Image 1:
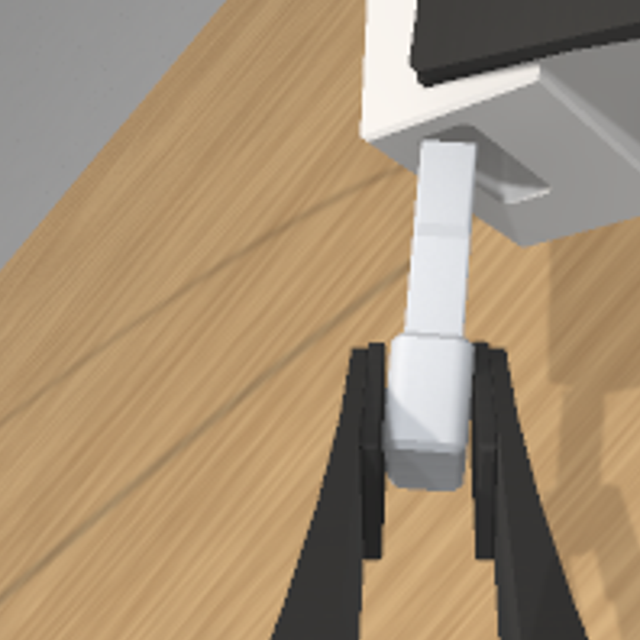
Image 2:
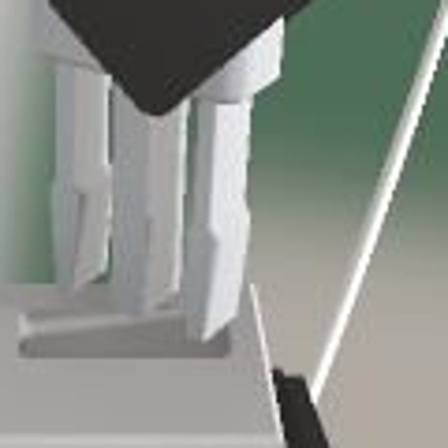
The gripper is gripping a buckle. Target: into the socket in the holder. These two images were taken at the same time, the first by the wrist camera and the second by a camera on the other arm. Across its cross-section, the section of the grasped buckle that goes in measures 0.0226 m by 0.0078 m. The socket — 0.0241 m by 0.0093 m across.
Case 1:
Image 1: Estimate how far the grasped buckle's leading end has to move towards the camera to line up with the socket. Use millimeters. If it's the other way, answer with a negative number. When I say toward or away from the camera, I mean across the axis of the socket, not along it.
+1
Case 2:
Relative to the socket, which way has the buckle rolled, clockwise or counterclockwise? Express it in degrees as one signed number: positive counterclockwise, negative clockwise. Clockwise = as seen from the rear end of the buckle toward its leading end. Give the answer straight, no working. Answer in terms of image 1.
-35
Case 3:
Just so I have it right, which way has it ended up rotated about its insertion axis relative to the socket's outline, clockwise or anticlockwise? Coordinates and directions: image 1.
Clockwise
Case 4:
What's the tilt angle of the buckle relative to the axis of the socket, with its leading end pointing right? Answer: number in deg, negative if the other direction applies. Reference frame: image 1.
+3
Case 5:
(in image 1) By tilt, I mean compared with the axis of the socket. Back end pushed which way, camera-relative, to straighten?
Toward the camera.
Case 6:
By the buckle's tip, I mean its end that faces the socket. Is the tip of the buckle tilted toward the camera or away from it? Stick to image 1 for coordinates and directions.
toward
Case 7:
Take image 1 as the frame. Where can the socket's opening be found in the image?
(487, 166)
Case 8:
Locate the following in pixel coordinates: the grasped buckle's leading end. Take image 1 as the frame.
(448, 174)
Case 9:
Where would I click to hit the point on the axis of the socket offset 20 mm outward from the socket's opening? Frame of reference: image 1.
(487, 292)
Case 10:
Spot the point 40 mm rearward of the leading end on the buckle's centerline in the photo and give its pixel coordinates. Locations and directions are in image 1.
(426, 440)
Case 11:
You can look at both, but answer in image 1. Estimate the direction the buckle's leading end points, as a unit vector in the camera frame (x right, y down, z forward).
[0.09, -0.93, 0.36]
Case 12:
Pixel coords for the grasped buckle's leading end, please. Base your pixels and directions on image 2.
(145, 301)
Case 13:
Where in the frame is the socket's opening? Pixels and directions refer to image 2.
(124, 333)
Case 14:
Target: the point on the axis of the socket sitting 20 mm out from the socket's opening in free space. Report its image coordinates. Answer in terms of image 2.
(128, 181)
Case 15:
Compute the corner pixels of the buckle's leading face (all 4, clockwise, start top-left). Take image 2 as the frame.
(55, 289), (92, 263), (237, 313), (203, 343)
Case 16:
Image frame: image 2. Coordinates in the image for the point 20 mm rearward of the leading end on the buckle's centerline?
(150, 144)
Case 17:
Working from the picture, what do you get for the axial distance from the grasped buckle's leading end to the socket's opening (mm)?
1 mm
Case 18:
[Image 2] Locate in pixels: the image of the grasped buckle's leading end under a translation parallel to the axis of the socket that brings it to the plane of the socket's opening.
(145, 308)
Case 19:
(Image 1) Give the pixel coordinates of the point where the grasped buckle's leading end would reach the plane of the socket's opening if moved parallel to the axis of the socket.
(448, 168)
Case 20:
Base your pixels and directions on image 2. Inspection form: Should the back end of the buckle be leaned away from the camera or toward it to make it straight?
The back end should be leaned 4° toward the camera.
